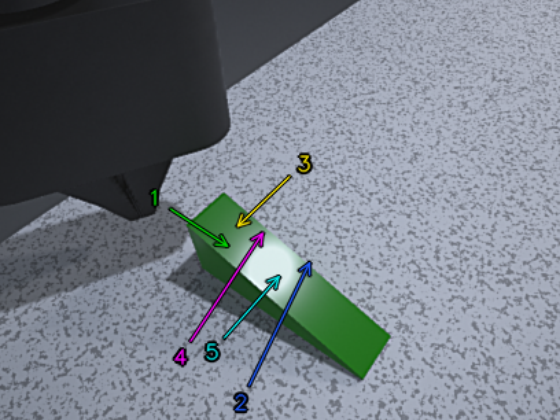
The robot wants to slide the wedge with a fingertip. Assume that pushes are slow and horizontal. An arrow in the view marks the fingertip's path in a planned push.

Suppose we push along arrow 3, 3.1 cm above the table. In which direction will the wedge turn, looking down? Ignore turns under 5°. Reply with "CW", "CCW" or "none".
CCW
